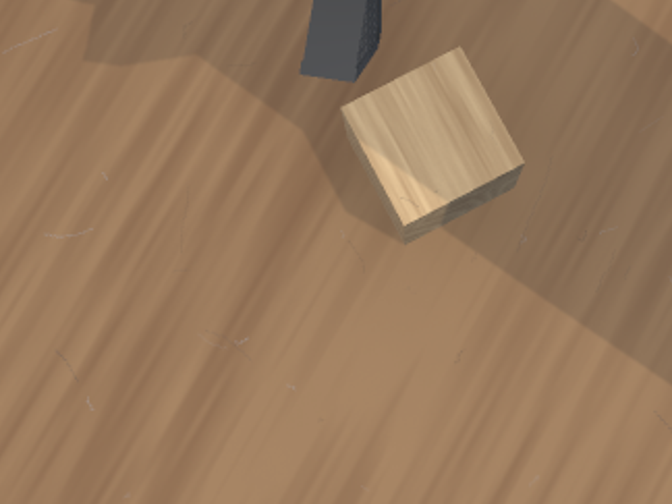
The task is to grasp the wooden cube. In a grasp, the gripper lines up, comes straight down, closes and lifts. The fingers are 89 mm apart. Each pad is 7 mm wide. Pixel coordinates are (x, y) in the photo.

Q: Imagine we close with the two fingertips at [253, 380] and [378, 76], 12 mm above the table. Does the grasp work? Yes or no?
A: No
